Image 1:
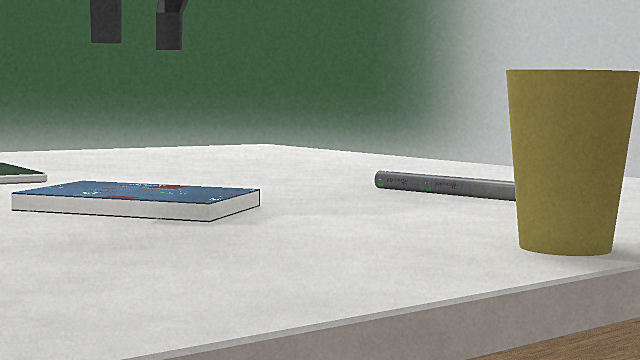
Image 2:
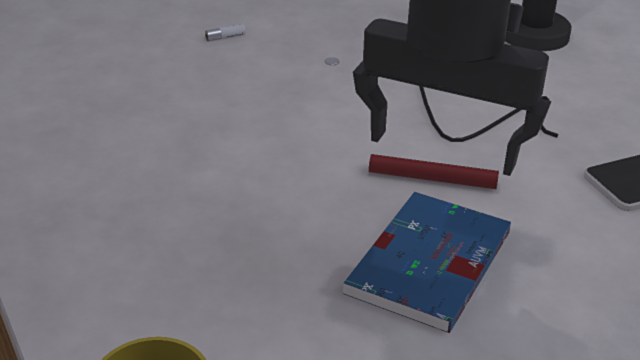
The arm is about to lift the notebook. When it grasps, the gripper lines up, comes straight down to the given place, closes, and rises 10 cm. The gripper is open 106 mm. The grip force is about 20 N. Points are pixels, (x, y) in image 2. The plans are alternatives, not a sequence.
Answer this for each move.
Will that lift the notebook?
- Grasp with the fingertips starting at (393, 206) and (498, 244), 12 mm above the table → No.
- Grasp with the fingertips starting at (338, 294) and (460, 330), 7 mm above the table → No.
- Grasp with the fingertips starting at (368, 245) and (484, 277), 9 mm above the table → Yes.
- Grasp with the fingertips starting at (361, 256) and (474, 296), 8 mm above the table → Yes.
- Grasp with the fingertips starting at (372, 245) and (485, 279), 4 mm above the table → Yes.
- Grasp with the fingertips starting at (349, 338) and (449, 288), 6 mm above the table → No.
